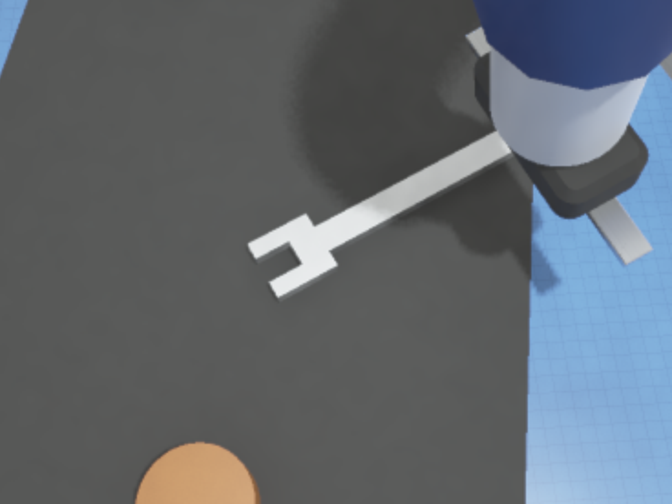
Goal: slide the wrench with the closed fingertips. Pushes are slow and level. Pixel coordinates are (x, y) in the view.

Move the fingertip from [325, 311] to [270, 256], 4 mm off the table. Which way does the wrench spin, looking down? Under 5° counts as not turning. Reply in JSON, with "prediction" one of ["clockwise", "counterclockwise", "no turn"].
{"prediction": "clockwise"}
